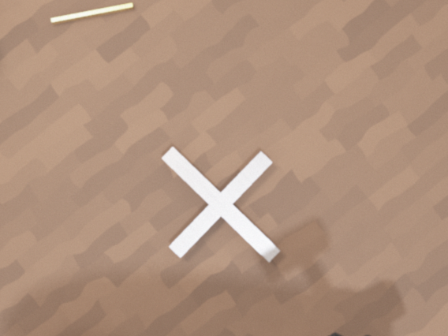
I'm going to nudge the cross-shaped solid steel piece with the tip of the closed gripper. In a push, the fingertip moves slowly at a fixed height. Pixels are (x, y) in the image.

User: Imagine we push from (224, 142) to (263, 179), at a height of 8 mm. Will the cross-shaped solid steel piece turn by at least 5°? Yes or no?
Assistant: Yes
